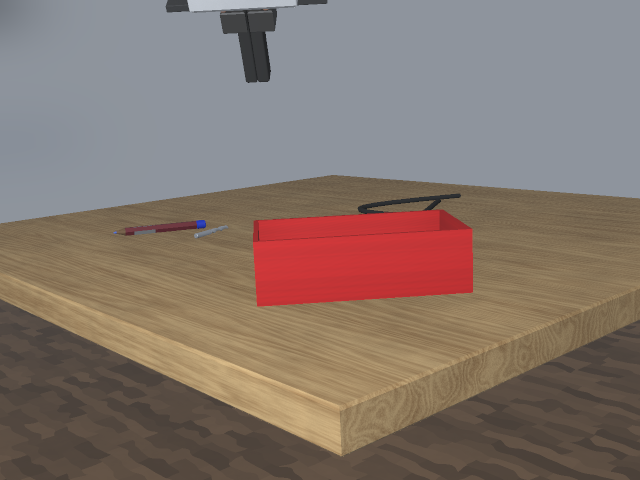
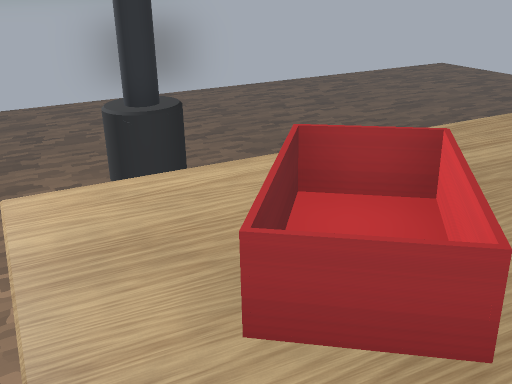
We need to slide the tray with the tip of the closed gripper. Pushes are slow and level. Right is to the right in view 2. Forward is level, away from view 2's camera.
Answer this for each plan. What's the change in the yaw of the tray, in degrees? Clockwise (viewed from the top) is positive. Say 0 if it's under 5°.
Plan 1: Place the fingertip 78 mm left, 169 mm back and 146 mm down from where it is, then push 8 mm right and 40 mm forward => 0
